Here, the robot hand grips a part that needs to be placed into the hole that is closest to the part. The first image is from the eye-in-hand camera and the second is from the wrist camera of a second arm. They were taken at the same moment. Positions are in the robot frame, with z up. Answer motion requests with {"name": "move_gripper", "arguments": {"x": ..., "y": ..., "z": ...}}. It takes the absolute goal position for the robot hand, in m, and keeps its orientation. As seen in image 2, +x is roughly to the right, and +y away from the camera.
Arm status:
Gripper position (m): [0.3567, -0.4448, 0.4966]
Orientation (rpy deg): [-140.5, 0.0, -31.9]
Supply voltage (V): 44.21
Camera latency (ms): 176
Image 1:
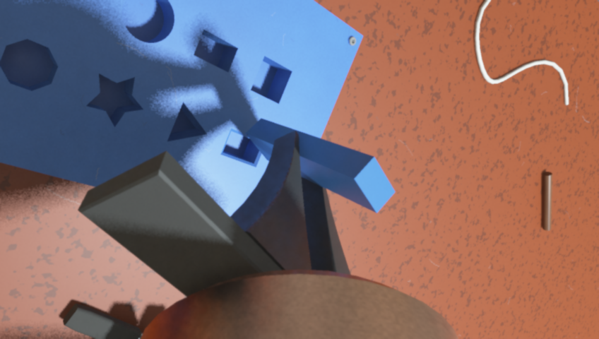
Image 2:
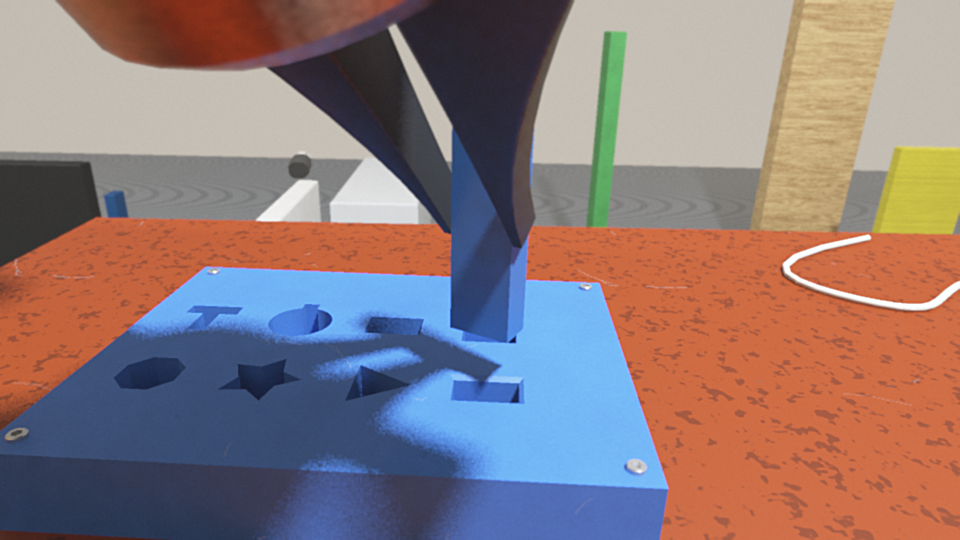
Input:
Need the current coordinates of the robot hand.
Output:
[0.3567, -0.4448, 0.4966]
